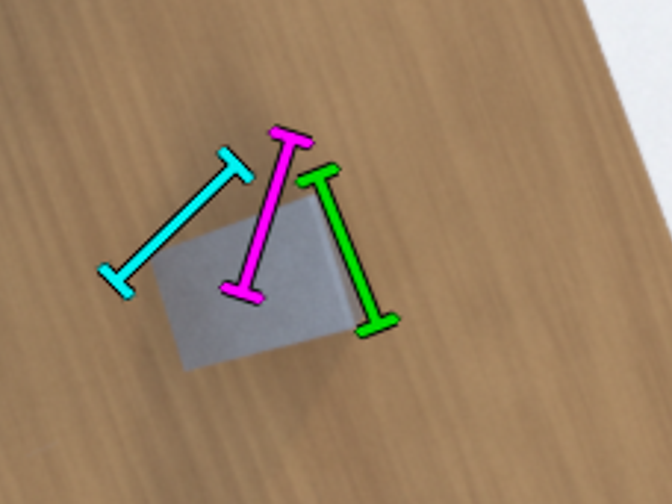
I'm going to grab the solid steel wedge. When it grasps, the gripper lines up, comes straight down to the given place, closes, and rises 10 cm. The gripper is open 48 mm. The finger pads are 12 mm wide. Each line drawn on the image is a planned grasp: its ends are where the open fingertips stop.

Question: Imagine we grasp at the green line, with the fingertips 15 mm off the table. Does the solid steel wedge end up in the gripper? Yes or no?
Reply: Yes
